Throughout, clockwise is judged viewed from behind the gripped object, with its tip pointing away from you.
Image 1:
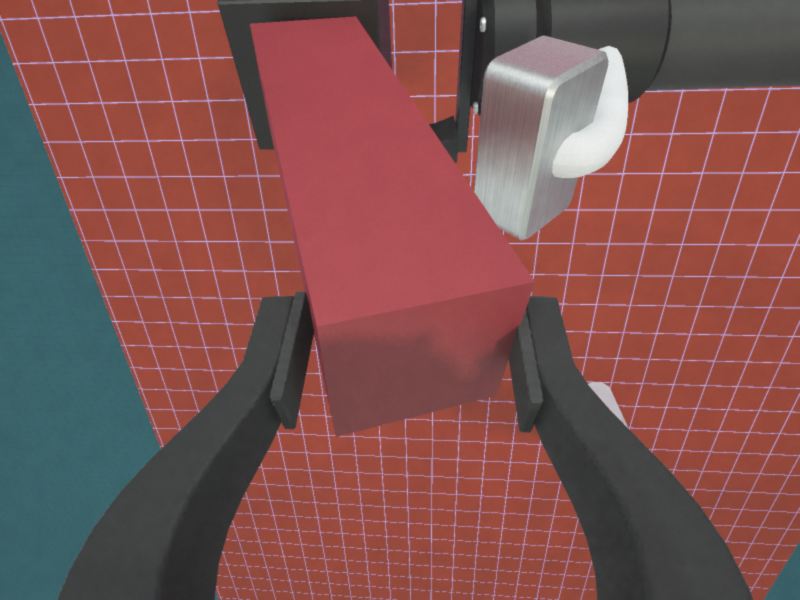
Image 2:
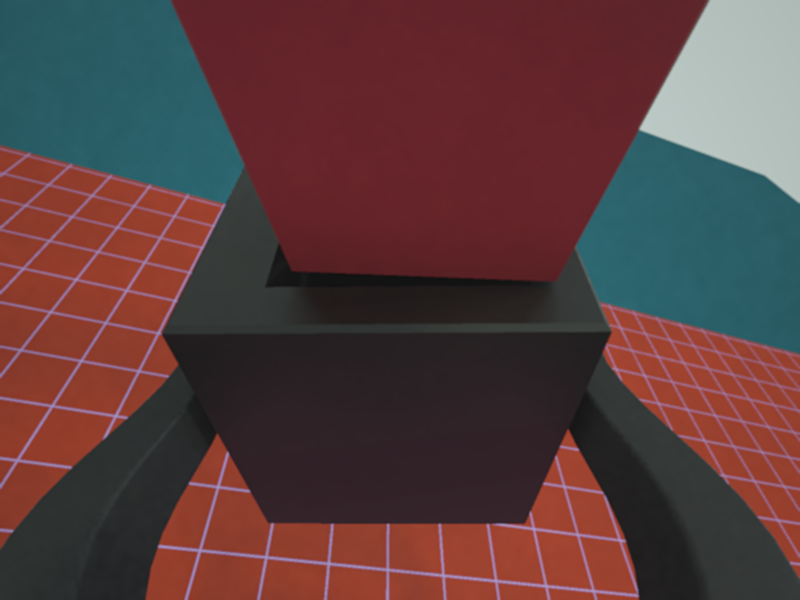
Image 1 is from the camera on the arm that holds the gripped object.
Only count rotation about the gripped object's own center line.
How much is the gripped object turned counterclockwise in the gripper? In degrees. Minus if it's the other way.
-4

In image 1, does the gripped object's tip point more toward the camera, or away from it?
Away
